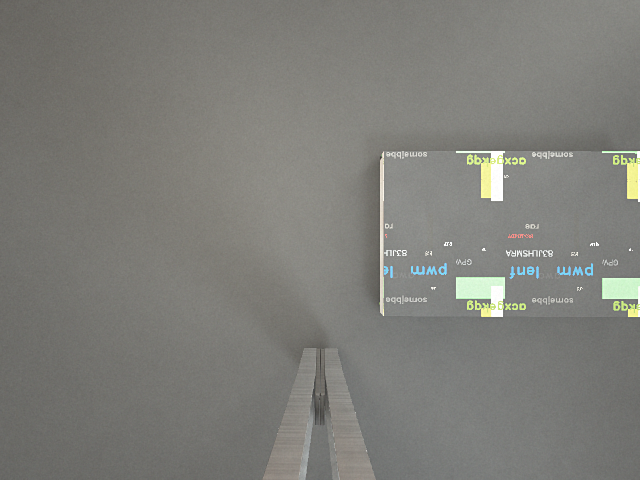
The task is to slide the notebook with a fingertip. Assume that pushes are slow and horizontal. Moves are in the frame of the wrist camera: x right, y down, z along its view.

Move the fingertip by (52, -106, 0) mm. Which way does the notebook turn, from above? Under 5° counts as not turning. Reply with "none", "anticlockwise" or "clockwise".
clockwise
